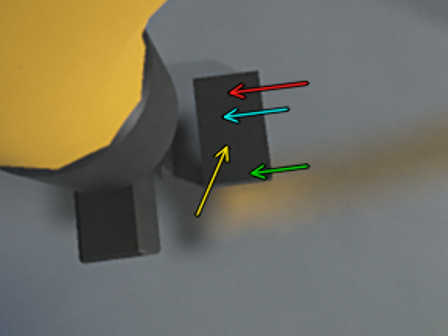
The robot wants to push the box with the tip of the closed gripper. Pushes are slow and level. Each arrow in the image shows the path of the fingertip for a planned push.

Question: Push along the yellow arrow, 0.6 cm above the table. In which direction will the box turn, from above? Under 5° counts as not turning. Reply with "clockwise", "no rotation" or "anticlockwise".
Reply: no rotation
